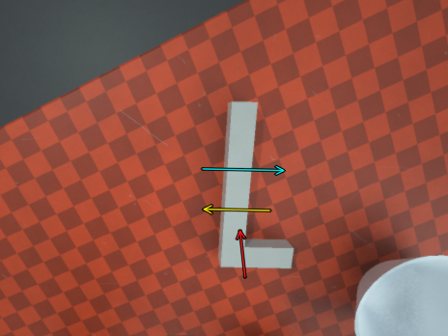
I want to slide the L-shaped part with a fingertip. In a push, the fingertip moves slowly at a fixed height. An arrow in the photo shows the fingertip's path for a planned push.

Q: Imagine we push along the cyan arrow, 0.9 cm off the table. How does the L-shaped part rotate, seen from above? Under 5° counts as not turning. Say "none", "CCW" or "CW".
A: CW
